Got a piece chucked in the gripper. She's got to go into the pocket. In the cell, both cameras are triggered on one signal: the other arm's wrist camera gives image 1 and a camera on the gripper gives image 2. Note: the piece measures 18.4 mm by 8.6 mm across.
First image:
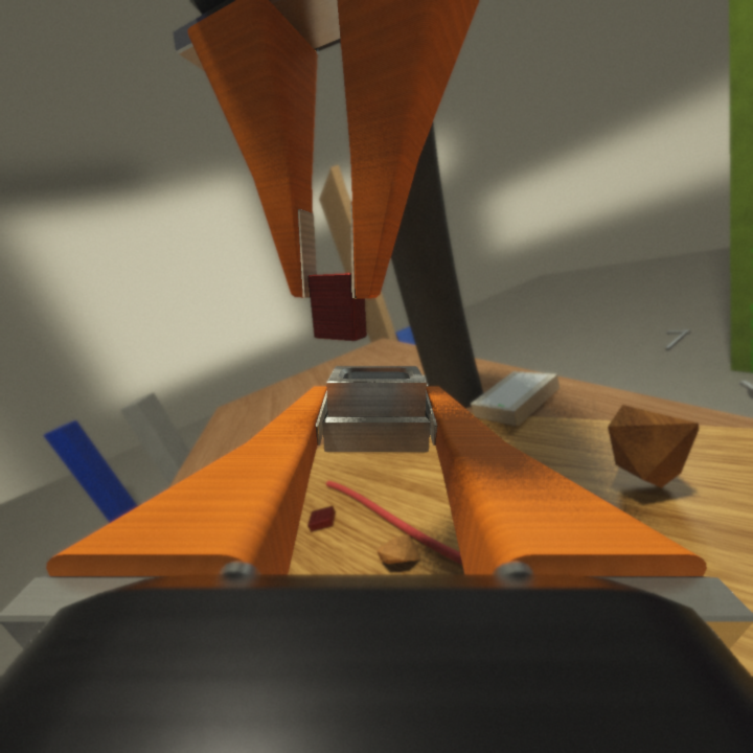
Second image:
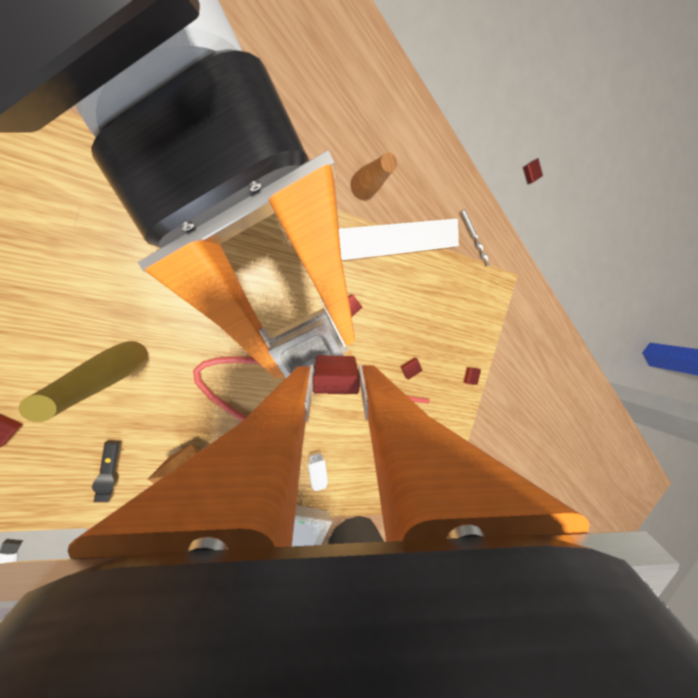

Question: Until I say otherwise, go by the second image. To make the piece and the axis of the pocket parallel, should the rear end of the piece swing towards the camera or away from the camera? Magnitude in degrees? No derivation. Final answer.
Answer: Away, 4 deg
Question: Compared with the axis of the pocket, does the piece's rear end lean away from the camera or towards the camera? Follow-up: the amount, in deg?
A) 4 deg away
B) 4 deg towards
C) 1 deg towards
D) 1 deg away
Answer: B
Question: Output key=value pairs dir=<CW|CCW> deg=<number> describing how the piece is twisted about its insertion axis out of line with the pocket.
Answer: dir=CW deg=30
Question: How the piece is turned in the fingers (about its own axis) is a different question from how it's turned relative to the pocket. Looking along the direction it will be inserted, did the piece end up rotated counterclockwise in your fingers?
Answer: No
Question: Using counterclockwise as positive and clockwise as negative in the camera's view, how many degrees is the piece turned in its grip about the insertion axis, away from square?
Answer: -3°
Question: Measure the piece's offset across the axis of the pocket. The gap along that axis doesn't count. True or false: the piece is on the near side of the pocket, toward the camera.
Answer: True
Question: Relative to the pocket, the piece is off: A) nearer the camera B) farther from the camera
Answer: A
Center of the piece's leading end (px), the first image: (340, 337)
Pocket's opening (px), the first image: (376, 373)
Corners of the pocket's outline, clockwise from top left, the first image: (345, 368), (407, 368), (411, 378), (341, 378)
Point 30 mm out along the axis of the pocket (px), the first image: (376, 283)
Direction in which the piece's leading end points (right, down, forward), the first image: [0.04, 0.95, 0.31]
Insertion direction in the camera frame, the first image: [0.00, 0.97, 0.26]
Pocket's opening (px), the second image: (307, 355)
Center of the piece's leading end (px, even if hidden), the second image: (335, 363)
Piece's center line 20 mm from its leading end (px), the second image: (336, 383)
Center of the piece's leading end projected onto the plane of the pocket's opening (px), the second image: (335, 353)
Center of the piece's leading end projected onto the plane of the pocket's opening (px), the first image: (341, 369)
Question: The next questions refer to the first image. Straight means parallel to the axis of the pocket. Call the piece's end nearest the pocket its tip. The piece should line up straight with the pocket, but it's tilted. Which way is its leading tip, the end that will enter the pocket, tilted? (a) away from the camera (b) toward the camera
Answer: a
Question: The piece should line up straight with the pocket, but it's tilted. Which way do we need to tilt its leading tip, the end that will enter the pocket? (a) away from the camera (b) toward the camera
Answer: b
